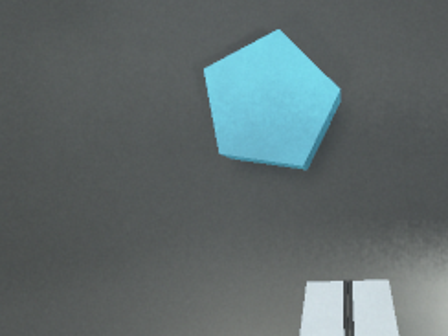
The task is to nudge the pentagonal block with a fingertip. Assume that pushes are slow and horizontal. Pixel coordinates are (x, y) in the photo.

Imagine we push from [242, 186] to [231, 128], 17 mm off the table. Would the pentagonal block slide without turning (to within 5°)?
No.
